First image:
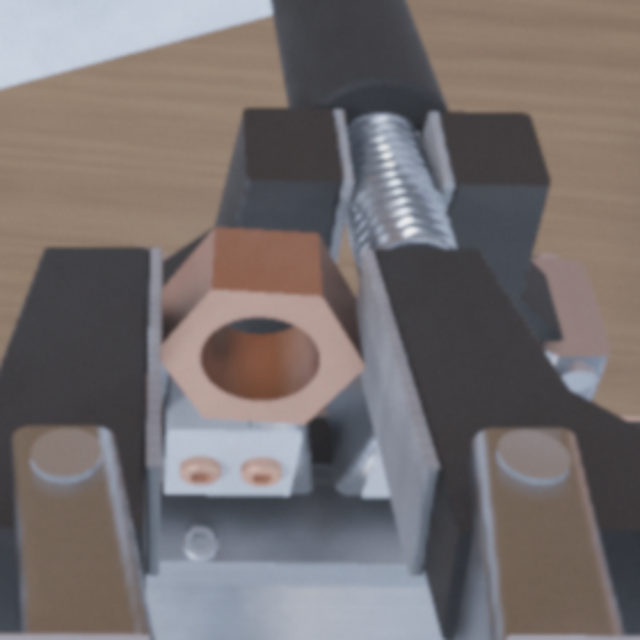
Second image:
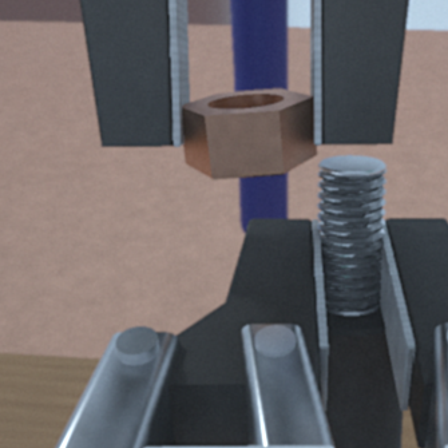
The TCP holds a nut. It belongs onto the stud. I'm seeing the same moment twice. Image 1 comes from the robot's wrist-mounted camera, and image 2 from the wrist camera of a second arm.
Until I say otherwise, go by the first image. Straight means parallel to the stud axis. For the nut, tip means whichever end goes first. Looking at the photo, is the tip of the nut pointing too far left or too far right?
It's pointing too far right.
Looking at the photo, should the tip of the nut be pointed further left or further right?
It should be pointed further left.
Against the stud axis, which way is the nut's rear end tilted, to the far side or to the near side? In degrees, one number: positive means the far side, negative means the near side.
+0.5
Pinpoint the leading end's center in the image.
(260, 294)
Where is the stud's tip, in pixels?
(412, 279)
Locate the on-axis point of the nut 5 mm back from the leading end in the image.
(259, 331)
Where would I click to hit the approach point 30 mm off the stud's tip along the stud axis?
(487, 553)
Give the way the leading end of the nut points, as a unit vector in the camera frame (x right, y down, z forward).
[0.07, -0.59, 0.80]
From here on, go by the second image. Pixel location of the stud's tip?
(352, 163)
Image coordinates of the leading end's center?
(251, 160)
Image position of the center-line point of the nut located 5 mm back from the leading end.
(248, 126)
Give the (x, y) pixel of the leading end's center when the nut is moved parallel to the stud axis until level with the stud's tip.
(251, 166)
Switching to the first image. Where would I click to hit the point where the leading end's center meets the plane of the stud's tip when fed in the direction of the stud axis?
(259, 288)
